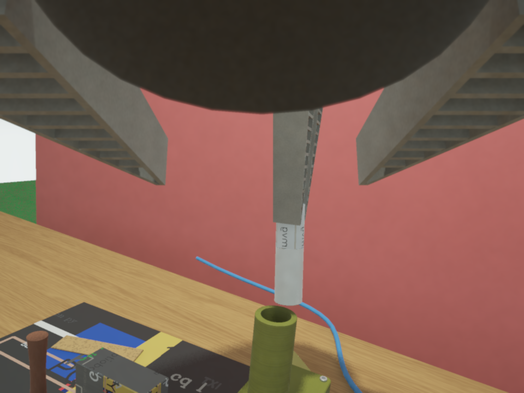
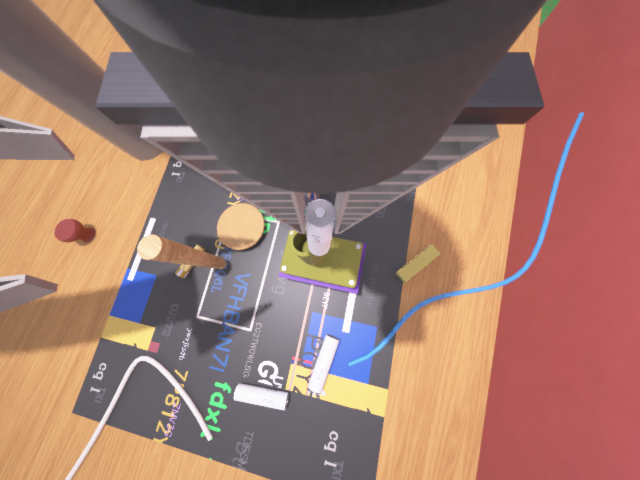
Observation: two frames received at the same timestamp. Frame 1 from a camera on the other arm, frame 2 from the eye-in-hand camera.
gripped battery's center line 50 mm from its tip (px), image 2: (319, 223)

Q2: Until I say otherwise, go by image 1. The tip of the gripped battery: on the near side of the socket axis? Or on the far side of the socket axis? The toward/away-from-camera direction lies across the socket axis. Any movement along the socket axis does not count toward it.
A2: far side

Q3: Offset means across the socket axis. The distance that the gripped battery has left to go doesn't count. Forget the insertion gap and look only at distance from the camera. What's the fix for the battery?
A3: Move it toward the camera.

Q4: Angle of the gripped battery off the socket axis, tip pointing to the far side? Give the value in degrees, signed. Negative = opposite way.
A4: -6.0

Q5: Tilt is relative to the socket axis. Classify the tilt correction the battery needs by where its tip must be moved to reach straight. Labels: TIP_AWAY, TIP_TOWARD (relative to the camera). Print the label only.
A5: TIP_AWAY
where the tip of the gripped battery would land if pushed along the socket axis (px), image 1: (287, 307)
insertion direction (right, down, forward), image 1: [-0.09, 0.98, 0.19]
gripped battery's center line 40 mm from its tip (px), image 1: (289, 241)
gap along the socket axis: 4.2 mm
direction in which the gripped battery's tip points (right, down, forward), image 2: [-0.01, 0.31, 0.95]
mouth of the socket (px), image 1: (276, 314)

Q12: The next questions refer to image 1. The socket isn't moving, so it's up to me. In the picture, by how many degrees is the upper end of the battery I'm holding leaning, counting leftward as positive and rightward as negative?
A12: 4.5°
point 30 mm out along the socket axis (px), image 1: (280, 270)
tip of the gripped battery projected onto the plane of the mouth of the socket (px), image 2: (319, 246)
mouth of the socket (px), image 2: (303, 241)
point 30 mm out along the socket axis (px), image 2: (297, 232)
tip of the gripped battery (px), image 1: (288, 301)
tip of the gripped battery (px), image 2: (319, 245)

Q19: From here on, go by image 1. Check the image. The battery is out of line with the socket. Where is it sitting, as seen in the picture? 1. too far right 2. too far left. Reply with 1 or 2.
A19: 1
